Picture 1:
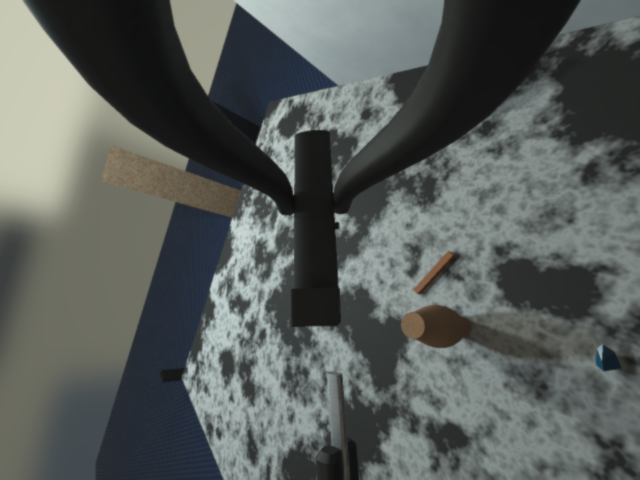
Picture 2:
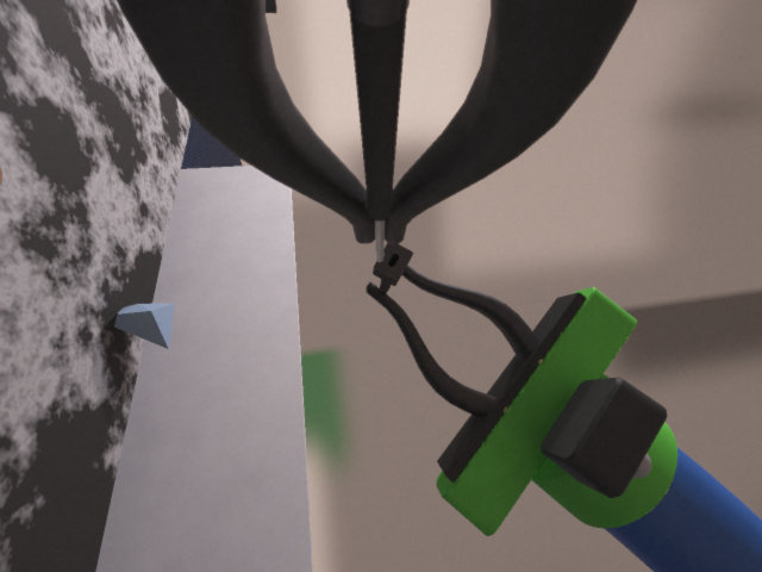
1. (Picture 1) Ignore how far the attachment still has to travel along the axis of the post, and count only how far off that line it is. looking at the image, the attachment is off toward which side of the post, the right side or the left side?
the left side

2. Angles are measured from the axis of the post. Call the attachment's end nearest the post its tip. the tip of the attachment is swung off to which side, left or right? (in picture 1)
left

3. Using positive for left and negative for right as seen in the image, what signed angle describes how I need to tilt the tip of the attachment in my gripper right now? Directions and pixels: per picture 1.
-2.1°

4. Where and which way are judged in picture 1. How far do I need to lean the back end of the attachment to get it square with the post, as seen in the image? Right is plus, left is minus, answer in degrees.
-2.1°

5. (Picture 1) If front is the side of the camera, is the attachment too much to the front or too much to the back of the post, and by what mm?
Too much to the front, 4.0 mm.

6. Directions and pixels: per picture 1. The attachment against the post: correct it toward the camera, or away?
away
